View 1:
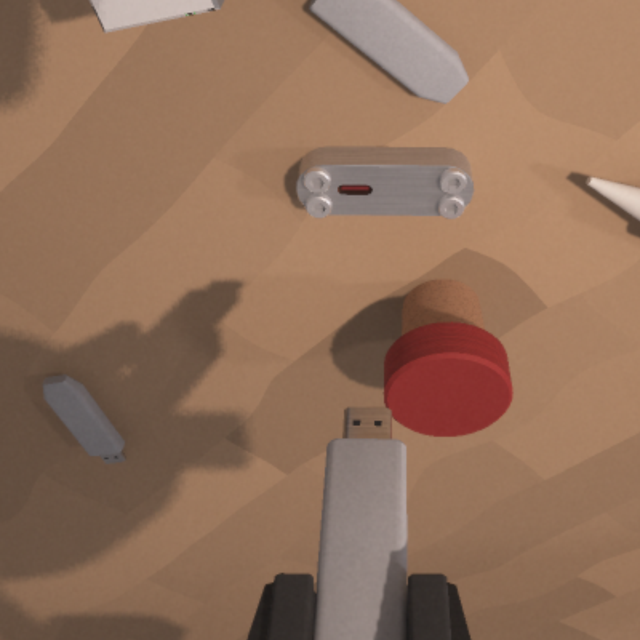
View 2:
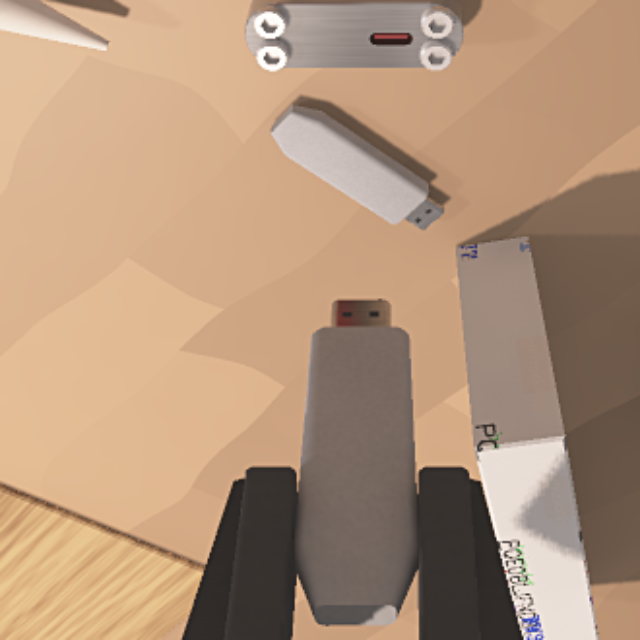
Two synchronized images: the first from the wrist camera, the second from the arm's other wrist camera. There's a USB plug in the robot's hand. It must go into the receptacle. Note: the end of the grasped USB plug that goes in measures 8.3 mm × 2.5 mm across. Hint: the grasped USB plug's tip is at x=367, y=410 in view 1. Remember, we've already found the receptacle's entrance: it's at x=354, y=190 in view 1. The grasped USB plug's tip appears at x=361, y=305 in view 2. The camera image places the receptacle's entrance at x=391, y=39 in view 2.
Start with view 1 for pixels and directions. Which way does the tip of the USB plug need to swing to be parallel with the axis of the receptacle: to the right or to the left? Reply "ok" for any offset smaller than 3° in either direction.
ok

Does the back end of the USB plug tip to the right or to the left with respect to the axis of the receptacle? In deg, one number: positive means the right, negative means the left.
0

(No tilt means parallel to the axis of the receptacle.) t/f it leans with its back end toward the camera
false

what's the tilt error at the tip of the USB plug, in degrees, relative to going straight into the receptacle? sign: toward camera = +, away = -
+6°

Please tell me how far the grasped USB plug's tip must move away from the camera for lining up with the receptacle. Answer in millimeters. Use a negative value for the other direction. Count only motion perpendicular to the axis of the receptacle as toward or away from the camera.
2.0

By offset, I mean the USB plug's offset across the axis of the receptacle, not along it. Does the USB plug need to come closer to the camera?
No.
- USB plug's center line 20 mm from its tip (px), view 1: x=364, y=521
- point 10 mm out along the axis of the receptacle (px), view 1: x=353, y=214
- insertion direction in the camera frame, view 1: [0.01, -0.64, 0.77]
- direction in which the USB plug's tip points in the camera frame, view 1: [0.01, -0.71, 0.70]
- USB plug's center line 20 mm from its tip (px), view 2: x=359, y=416
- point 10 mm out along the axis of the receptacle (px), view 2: x=391, y=65
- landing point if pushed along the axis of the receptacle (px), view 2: x=367, y=46
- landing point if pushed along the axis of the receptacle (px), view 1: x=374, y=184
